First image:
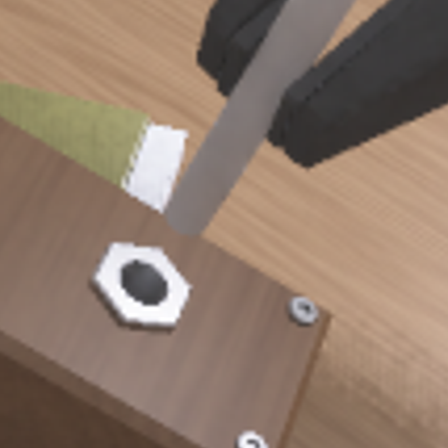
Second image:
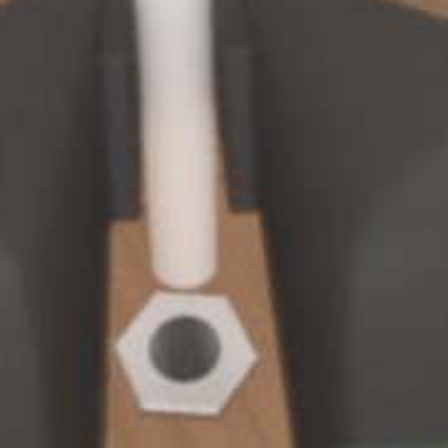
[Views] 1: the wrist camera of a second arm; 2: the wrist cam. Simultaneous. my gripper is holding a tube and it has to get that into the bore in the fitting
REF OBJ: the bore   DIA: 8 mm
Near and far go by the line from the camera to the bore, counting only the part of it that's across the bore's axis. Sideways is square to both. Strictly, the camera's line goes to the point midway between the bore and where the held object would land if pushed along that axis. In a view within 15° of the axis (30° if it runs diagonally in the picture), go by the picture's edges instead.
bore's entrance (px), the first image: (143, 282)
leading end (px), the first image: (186, 215)
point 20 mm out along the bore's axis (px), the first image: (205, 197)
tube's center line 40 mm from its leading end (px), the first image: (309, 19)
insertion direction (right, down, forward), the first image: [-0.37, 0.48, 0.80]
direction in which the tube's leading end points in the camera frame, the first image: [-0.27, 0.42, 0.87]
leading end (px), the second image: (184, 261)
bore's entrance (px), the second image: (184, 348)
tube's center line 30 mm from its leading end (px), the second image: (174, 34)
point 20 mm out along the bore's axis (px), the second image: (178, 247)
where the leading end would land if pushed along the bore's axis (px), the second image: (189, 341)
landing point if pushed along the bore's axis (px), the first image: (138, 282)
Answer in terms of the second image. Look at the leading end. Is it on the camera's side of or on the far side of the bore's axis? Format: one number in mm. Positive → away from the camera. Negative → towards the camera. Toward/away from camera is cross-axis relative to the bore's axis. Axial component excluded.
1
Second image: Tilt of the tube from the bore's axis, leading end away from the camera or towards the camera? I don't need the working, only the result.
towards
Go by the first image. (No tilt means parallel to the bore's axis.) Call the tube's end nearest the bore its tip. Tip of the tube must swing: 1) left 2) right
1
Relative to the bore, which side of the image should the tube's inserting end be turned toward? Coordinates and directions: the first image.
Left
